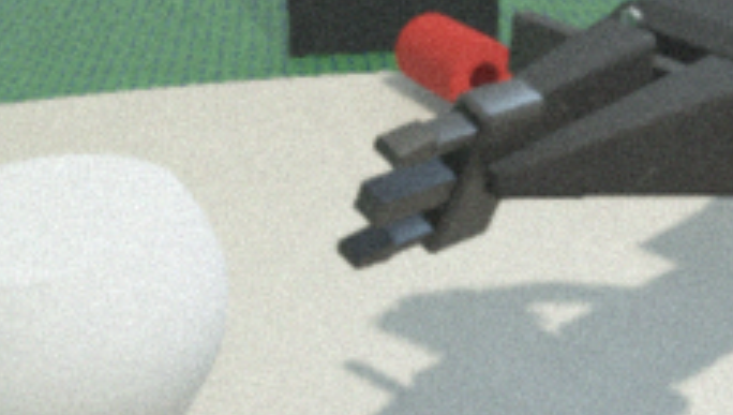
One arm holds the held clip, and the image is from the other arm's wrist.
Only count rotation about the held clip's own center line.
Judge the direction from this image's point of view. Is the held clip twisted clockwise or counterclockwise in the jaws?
clockwise
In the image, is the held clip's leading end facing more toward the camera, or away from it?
toward
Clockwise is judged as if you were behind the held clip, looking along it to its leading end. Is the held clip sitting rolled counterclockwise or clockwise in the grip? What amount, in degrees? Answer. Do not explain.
counterclockwise, 21 degrees
